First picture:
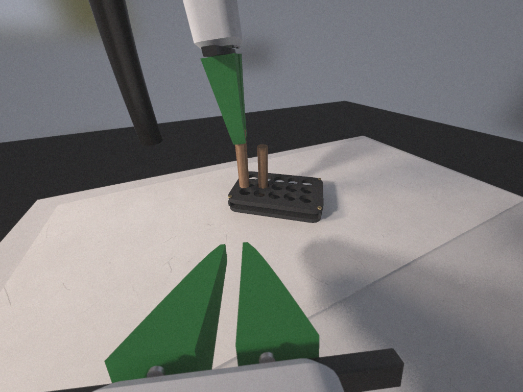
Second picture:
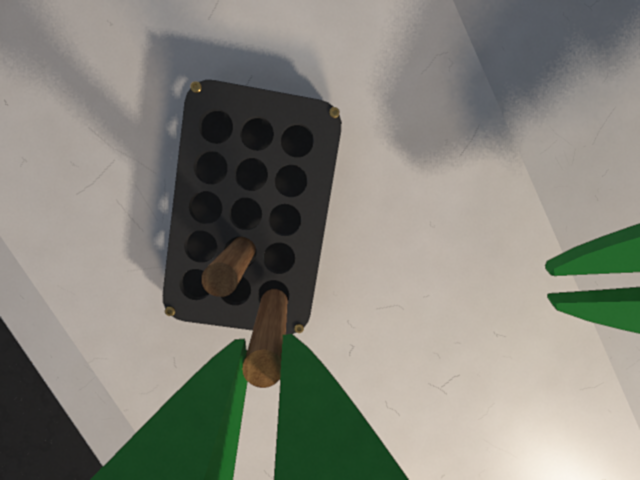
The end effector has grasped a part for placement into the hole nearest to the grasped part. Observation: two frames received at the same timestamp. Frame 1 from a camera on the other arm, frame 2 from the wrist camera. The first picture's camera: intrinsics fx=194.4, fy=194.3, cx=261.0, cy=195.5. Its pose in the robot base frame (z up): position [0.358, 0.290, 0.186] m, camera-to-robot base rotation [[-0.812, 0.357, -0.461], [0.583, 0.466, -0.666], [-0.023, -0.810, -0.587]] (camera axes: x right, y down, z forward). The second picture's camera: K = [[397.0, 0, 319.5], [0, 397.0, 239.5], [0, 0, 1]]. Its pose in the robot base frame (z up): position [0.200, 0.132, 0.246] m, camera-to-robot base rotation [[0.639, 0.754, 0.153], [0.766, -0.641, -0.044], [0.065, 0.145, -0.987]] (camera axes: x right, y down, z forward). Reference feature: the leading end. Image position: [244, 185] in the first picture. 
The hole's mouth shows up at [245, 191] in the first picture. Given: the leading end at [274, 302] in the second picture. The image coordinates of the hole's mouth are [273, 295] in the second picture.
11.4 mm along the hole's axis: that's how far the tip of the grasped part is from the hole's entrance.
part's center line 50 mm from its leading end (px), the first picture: [241, 153]
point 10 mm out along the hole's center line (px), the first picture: [244, 185]
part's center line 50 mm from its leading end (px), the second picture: [268, 337]
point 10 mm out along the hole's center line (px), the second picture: [272, 300]
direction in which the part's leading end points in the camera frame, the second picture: [-0.06, -0.14, 0.99]
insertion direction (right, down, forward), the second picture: [-0.06, -0.14, 0.99]
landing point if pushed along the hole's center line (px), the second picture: [275, 296]
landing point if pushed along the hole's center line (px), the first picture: [245, 191]
